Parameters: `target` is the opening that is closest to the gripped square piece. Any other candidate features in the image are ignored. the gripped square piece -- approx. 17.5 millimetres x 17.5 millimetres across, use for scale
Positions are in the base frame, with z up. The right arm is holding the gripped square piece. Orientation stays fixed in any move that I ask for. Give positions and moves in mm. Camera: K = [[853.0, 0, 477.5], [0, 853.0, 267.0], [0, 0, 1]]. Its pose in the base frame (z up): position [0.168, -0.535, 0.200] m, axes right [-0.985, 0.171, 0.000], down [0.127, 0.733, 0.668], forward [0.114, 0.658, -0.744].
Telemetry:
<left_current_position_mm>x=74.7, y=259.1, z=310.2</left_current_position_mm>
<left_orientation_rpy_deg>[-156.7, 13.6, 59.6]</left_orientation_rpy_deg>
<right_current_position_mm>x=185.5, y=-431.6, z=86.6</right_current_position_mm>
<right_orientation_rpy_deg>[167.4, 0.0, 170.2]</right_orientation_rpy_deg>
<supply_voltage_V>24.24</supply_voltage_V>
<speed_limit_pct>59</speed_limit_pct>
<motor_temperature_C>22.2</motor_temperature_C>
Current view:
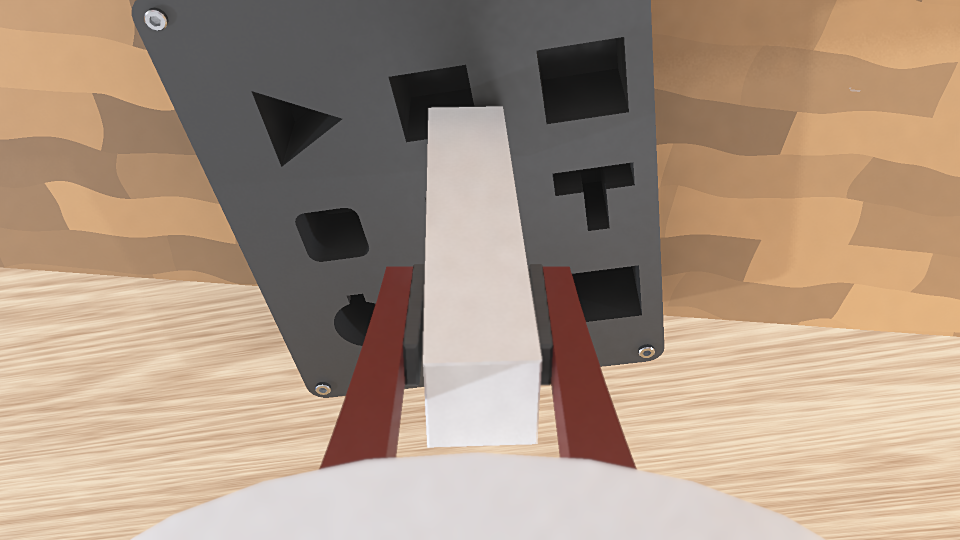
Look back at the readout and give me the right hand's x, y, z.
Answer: x=185.5, y=-431.6, z=86.6
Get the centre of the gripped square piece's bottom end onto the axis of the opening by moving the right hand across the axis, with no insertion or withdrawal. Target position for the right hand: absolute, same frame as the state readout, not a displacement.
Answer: x=191.3, y=-440.9, z=86.6
